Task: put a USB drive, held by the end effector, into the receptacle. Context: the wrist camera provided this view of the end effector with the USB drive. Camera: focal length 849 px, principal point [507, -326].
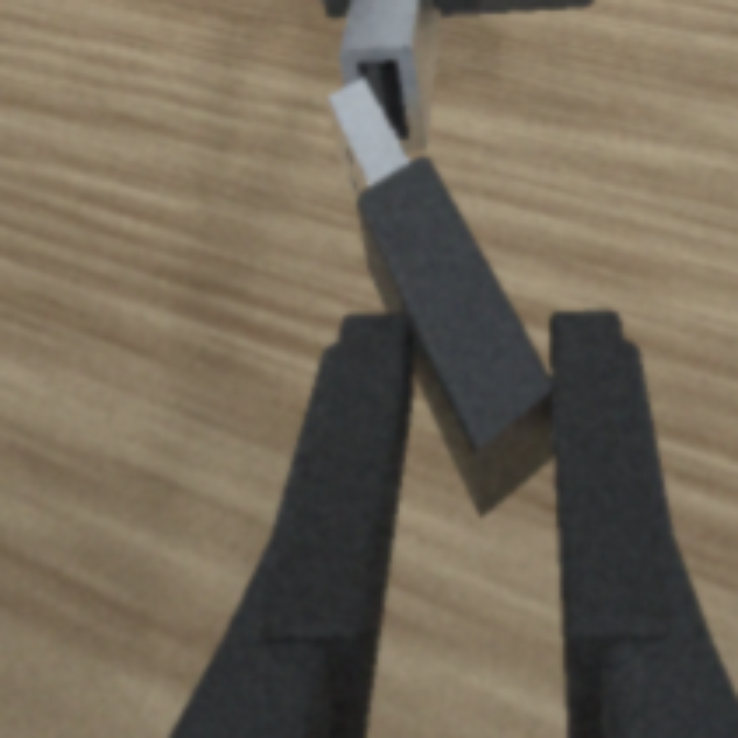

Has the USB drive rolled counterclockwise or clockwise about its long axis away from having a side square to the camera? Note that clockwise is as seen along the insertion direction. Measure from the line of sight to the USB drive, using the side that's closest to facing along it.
clockwise
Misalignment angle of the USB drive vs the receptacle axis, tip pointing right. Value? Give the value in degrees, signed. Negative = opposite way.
-33.2
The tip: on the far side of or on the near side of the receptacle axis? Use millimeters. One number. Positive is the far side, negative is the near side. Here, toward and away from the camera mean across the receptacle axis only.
0.9
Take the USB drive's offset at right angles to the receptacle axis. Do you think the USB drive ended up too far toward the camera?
No
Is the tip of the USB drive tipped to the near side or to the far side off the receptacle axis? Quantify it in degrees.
1.4° to the near side
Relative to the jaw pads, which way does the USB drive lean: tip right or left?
left
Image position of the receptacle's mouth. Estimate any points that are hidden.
[383, 101]
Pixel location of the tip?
[350, 118]
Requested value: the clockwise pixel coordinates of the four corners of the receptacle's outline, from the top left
[356, 62], [397, 59], [410, 139], [370, 142]
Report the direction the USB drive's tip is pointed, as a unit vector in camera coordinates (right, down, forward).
[-0.53, -0.41, 0.74]
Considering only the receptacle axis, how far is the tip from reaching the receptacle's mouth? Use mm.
2.1 mm
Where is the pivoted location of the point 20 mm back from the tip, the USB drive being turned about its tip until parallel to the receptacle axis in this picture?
[313, 299]
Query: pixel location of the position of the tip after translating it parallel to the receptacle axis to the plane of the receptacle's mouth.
[353, 103]
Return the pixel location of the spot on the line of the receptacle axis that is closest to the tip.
[381, 116]
